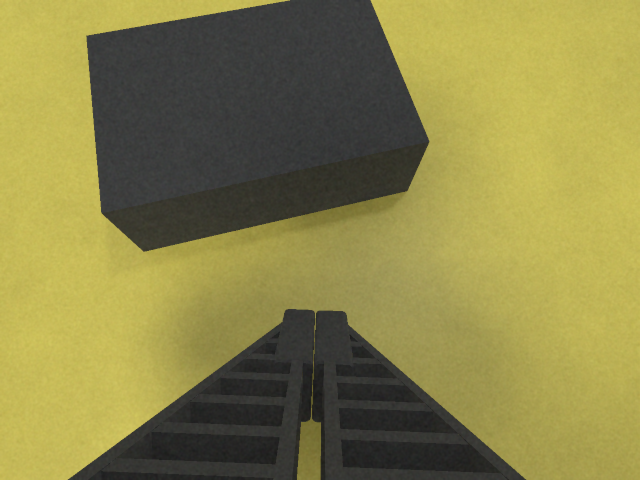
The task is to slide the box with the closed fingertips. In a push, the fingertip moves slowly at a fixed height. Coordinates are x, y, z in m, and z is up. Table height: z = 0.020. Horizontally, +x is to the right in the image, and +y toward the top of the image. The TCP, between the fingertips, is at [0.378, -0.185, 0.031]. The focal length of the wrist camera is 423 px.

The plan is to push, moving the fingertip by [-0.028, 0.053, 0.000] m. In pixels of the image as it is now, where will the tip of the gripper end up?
[231, 174]

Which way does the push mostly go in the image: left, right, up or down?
up

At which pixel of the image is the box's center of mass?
[256, 117]

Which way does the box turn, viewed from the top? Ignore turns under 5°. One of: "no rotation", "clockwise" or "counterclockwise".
clockwise

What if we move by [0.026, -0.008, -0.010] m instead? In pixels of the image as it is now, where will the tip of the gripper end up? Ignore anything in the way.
[400, 366]
